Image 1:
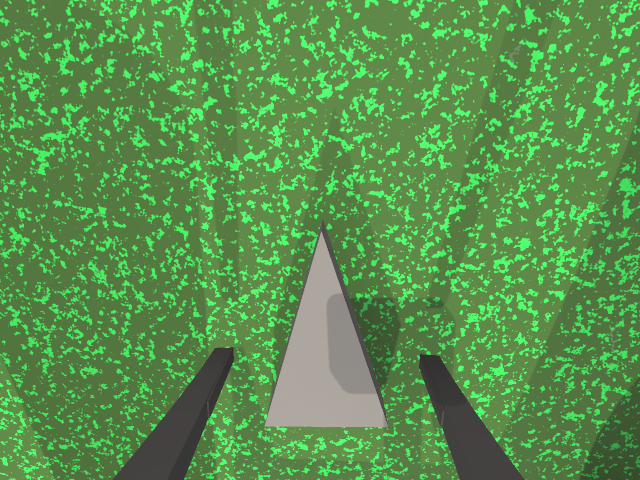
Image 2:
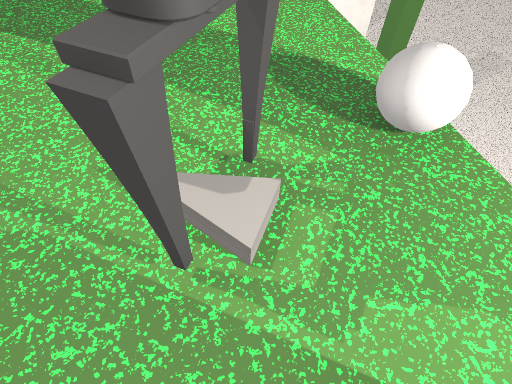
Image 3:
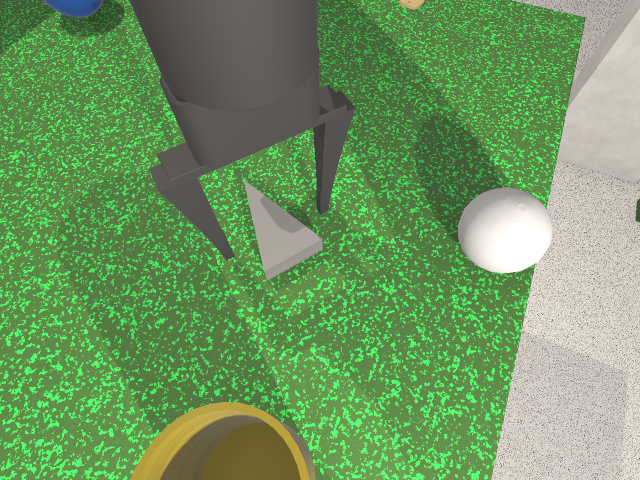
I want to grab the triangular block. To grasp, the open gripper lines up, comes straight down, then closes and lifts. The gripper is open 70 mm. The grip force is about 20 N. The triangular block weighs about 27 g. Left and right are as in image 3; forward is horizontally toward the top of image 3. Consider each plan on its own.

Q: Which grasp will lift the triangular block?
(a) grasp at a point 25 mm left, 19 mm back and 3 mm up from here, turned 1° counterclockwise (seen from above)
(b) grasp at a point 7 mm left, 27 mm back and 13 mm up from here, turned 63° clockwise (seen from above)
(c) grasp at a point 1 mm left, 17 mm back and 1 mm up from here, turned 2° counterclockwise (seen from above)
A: (c)

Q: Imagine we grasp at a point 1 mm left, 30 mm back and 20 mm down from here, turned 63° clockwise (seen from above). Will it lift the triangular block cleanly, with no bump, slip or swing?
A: No.

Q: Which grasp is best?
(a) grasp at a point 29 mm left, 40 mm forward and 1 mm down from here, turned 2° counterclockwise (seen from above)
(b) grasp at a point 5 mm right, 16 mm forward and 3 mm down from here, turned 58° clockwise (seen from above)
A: (a)

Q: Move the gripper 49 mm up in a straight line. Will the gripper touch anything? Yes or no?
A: No
